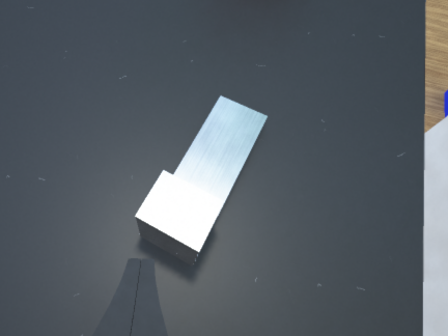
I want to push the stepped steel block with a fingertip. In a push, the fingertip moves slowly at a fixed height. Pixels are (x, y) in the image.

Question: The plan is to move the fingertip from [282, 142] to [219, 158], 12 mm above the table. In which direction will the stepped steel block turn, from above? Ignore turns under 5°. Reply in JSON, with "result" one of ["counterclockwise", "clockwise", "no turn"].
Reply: {"result": "counterclockwise"}

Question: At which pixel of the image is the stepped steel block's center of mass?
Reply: [195, 191]

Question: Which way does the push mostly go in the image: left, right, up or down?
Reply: left
